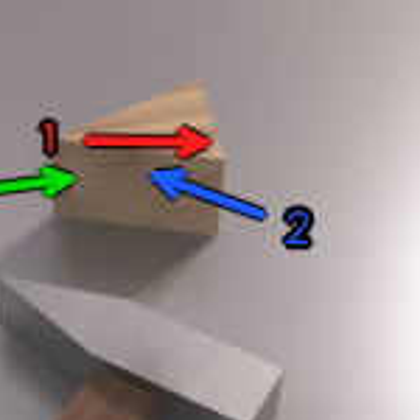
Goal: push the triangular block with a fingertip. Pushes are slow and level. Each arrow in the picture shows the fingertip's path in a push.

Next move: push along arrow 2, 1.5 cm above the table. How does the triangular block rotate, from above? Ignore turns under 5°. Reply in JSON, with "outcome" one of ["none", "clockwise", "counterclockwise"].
{"outcome": "clockwise"}
